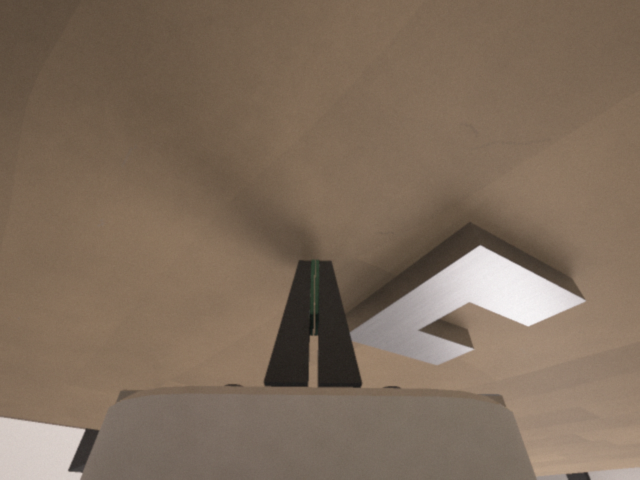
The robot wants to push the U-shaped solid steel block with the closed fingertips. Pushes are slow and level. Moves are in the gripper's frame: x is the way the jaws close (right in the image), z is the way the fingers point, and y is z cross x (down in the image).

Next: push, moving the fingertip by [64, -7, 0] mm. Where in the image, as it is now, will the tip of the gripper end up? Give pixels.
[497, 263]

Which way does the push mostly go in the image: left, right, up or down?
right

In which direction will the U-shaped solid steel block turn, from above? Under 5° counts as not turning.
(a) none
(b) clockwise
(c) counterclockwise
b
